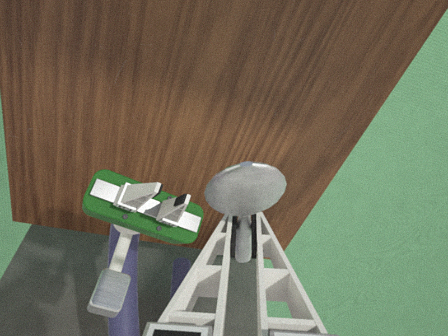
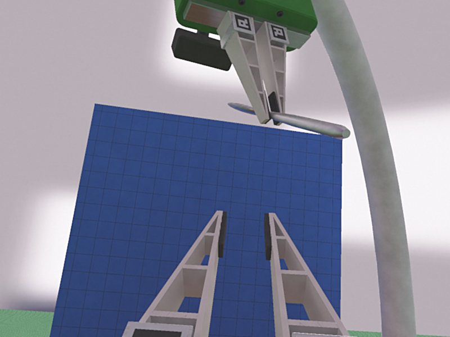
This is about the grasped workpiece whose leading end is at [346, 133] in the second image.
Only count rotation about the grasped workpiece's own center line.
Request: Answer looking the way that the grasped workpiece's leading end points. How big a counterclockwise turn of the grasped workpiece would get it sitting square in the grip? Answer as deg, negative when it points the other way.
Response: -9

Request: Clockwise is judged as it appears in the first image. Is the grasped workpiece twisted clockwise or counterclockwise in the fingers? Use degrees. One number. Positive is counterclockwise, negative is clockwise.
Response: 9

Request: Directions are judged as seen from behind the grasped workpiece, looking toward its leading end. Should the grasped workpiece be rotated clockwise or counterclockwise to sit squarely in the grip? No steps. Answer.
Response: Clockwise

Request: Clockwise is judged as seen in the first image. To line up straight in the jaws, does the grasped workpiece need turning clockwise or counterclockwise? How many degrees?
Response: 9 degrees clockwise
